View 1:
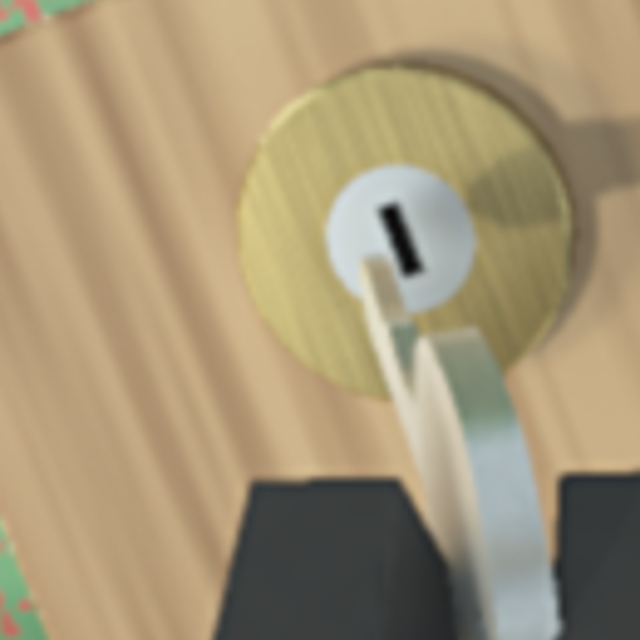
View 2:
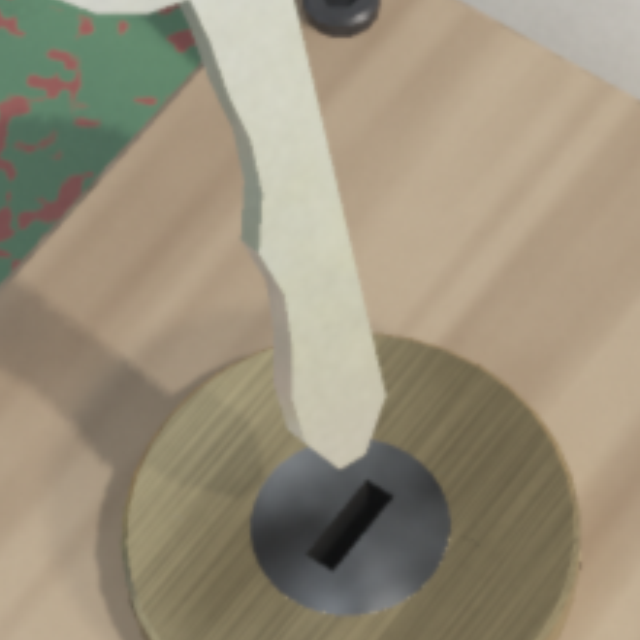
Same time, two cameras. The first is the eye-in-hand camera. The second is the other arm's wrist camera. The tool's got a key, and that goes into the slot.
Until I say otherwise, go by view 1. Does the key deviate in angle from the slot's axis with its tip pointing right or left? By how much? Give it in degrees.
22° left
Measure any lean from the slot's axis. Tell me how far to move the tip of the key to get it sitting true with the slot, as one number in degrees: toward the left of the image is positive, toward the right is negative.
-22°
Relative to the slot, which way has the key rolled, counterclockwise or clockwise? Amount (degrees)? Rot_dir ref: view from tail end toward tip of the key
16° clockwise
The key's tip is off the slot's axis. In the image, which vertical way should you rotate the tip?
Down
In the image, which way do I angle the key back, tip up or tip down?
Tip down
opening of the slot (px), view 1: [400, 239]
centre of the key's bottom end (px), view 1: [371, 272]
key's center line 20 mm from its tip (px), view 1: [413, 381]
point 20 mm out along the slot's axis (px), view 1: [331, 320]
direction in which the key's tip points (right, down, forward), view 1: [-0.27, -0.21, 0.94]
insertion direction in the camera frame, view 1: [0.12, -0.14, 0.98]
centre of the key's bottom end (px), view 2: [343, 454]
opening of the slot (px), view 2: [350, 525]
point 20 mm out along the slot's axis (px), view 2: [334, 353]
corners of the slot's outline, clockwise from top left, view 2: [366, 479], [394, 496], [333, 572], [305, 555]
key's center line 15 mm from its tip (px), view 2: [291, 244]
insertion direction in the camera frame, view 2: [0.04, 0.45, 0.89]
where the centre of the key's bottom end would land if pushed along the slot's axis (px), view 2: [349, 526]
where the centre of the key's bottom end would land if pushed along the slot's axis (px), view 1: [400, 238]
